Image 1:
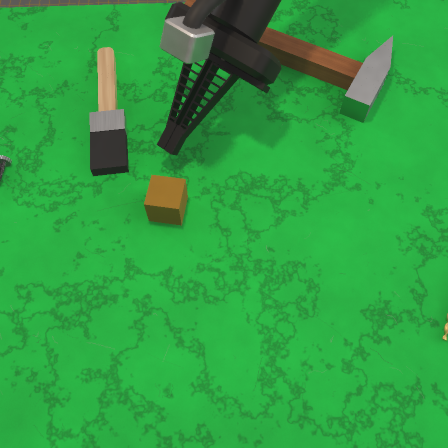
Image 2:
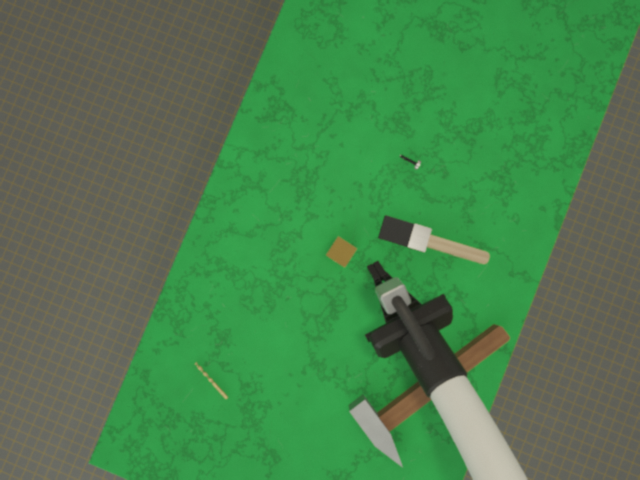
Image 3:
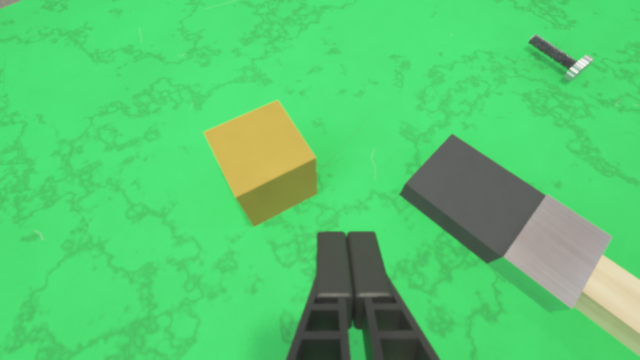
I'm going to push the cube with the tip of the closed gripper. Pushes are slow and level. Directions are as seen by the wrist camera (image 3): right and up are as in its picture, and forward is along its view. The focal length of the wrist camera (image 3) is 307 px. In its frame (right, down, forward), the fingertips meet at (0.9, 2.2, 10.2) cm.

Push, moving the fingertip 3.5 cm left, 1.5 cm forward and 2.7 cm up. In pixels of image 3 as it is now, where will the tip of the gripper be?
(249, 166)

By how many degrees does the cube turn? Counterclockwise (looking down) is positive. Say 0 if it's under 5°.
-30
